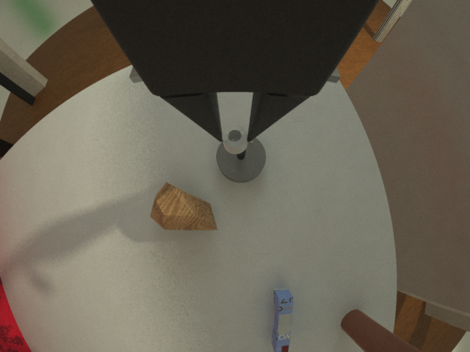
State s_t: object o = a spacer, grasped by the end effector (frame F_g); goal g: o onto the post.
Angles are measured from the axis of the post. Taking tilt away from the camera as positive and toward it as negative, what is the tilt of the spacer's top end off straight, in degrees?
+7°
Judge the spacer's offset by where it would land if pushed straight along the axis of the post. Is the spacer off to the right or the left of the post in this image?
The left
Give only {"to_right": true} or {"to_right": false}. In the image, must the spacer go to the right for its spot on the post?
{"to_right": true}
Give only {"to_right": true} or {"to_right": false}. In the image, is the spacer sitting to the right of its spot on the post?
{"to_right": false}
